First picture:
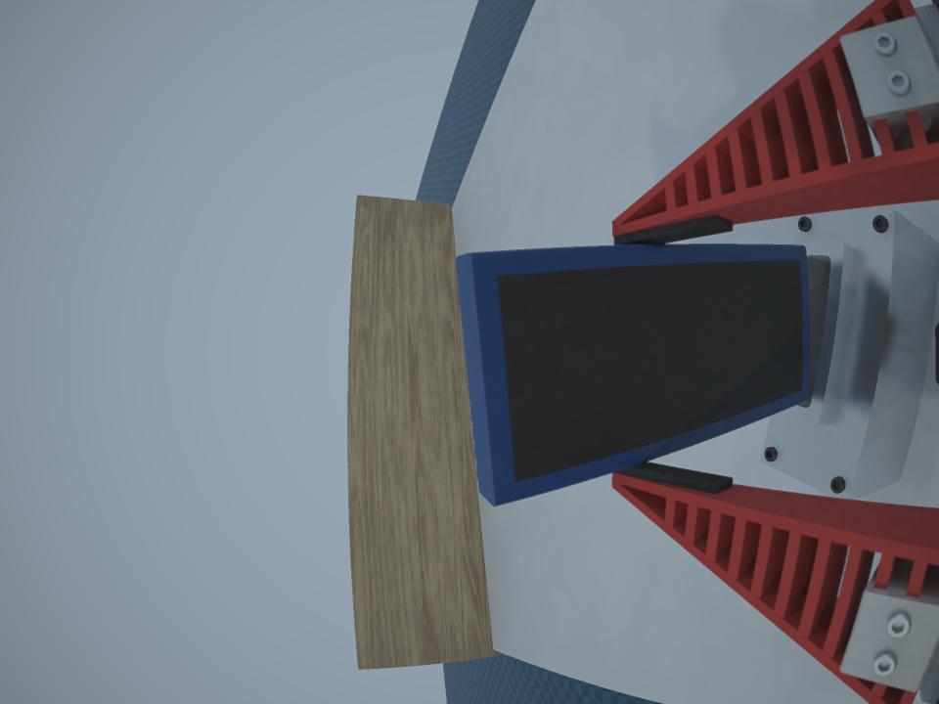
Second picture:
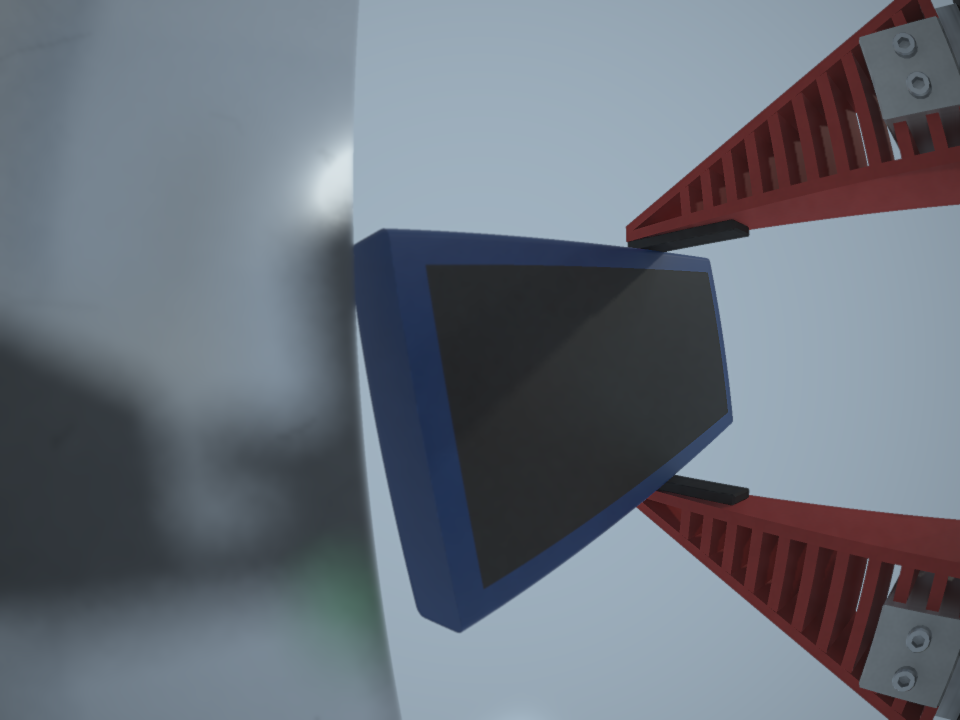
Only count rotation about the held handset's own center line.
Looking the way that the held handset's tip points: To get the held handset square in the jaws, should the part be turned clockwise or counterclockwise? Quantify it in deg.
Counterclockwise, 6 degrees

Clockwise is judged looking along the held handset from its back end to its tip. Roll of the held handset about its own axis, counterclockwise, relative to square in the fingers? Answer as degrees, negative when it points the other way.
-6

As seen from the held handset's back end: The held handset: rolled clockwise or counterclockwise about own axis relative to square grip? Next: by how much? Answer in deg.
Clockwise, 6 degrees

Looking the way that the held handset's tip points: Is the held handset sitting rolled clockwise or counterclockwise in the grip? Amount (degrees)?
Clockwise, 6 degrees
